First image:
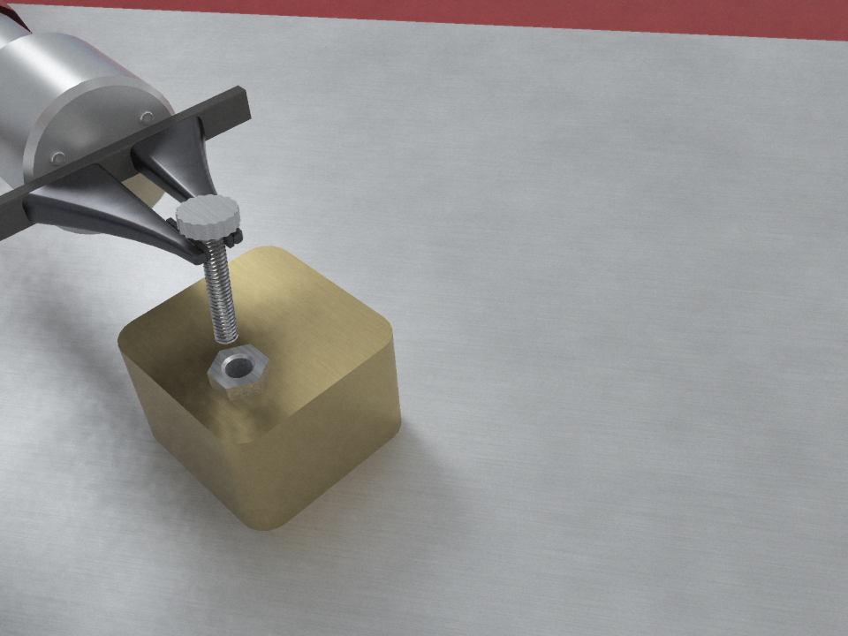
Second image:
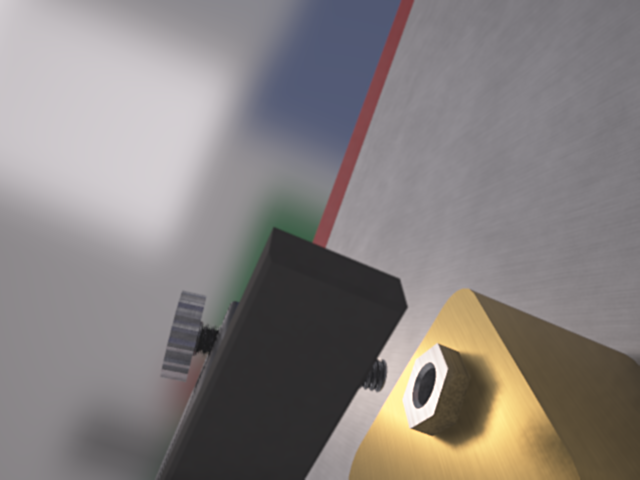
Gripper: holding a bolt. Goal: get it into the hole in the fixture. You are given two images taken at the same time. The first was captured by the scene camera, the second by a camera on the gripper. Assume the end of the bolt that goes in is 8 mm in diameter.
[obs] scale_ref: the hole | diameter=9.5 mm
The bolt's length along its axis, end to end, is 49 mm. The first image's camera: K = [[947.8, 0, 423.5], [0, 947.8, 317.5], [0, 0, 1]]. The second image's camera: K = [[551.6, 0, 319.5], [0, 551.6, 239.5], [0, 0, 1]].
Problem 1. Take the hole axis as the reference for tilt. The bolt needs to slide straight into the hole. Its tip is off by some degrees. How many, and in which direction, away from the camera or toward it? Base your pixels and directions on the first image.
7 degrees, toward the camera.

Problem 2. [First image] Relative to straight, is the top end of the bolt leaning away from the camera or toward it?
It leans 7 degrees away from the camera.

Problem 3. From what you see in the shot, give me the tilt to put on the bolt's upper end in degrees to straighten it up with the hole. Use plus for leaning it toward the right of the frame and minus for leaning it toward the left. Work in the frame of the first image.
-5°

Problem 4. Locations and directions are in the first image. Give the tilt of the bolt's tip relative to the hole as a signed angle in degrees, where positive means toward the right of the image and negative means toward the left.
-5°

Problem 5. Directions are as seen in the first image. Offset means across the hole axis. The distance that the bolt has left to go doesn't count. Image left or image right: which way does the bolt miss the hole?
Image left

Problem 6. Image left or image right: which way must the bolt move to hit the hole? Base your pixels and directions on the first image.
Image right

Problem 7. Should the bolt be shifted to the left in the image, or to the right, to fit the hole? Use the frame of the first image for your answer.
It should be shifted to the right.

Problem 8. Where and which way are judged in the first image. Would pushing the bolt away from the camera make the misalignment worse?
Yes

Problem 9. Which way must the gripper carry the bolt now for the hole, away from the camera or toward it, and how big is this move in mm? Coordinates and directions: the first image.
Toward the camera, 3 mm.

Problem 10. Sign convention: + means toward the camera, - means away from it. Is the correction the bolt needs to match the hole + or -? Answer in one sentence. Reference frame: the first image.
The correction is +.
